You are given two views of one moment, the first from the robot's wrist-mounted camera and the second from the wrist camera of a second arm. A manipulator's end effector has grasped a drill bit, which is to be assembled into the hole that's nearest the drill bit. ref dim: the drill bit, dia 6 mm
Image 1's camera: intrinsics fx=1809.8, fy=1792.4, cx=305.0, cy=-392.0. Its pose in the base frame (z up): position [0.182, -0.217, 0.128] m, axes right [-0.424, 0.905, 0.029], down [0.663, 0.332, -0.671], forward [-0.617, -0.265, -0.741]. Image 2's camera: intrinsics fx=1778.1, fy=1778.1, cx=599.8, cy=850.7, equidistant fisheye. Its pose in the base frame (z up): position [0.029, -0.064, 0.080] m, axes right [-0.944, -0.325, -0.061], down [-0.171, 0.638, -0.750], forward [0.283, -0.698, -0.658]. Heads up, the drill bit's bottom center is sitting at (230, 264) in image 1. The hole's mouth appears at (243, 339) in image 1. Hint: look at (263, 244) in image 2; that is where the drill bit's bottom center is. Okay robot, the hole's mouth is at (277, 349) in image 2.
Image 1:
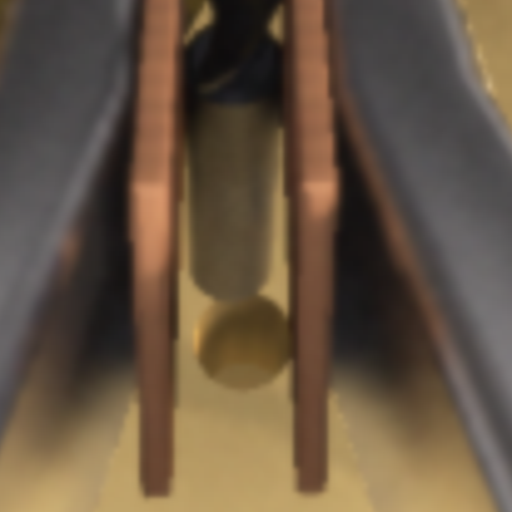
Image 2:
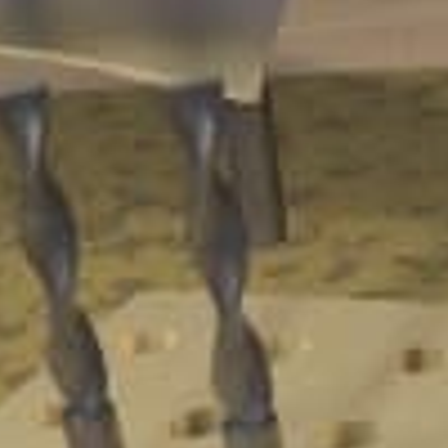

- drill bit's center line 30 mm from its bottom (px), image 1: (233, 42)
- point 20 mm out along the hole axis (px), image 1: (244, 231)
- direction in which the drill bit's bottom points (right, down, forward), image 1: [-0.04, 0.70, 0.72]
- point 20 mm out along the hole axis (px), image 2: (253, 200)
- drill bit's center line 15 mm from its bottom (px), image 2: (249, 129)
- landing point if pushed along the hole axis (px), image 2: (280, 345)
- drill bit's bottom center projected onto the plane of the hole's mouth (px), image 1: (230, 336)
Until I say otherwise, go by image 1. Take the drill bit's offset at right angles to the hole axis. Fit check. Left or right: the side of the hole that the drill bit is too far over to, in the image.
Left
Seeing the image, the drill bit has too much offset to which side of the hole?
The left
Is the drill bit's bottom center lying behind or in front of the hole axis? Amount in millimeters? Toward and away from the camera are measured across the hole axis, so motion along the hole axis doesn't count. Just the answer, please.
behind, 0.3 mm
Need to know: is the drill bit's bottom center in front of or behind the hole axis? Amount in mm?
behind, 0.3 mm
